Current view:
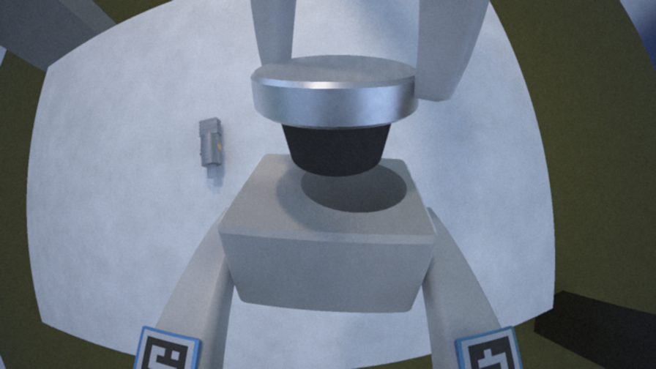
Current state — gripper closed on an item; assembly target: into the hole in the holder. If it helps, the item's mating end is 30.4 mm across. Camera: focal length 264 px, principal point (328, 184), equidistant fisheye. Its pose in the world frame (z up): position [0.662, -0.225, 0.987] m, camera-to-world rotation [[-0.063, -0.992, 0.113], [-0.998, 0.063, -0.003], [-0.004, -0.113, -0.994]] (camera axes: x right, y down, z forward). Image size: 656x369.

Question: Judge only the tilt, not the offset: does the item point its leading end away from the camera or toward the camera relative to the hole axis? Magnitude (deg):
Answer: away, 6 degrees
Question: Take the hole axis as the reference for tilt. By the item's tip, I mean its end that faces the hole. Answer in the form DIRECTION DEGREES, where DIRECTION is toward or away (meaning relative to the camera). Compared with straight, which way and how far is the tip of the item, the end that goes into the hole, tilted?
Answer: away 6
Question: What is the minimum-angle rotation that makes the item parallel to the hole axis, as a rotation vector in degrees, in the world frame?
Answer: [2, 6, -2]
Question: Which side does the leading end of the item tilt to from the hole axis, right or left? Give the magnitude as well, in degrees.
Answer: right, 2 degrees
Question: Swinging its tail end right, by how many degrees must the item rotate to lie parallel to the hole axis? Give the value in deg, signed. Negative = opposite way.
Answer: 2
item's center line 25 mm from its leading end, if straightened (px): (339, 64)
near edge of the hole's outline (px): (354, 212)
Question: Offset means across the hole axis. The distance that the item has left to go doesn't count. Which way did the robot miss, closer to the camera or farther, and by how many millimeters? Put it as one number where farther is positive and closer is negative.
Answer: +4.0 mm
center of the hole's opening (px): (354, 181)
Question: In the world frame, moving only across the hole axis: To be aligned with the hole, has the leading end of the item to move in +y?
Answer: no
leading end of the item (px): (336, 151)
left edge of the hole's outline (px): (301, 178)
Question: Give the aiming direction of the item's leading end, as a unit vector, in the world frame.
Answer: [-0.75, 0.03, -0.66]
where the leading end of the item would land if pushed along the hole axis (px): (335, 174)
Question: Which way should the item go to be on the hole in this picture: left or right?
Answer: right
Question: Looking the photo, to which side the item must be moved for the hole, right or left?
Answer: Right
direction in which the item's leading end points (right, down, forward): [0.02, 0.82, 0.58]
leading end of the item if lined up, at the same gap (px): (355, 158)
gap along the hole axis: 7.3 mm
